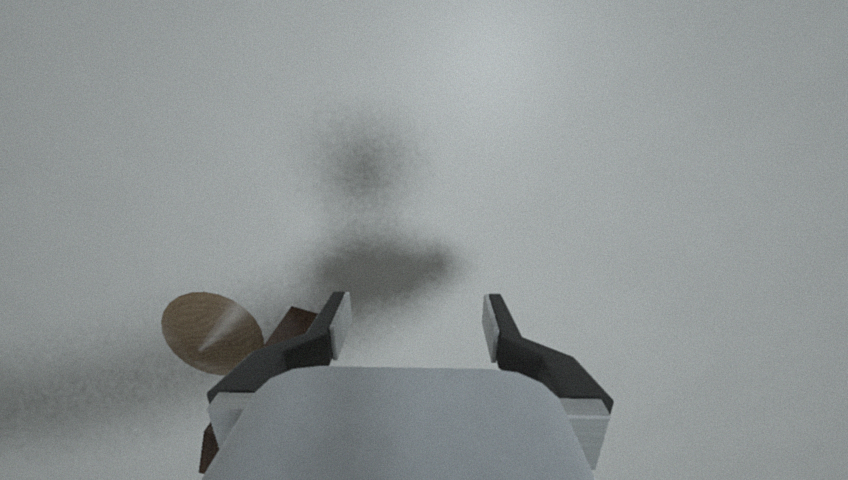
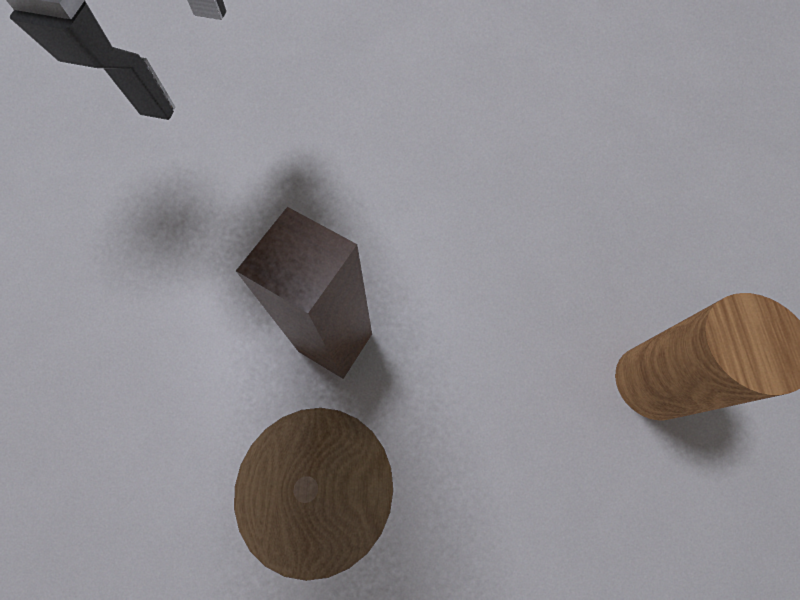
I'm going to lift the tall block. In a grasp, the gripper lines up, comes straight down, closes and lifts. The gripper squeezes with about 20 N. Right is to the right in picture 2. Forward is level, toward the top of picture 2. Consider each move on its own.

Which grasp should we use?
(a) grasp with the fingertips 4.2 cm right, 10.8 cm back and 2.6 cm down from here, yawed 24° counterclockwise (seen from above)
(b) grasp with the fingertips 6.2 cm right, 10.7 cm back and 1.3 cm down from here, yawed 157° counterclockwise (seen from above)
(b)

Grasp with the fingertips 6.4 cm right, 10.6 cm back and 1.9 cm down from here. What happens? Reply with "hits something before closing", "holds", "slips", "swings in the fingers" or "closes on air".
holds

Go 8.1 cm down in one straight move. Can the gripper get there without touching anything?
Yes
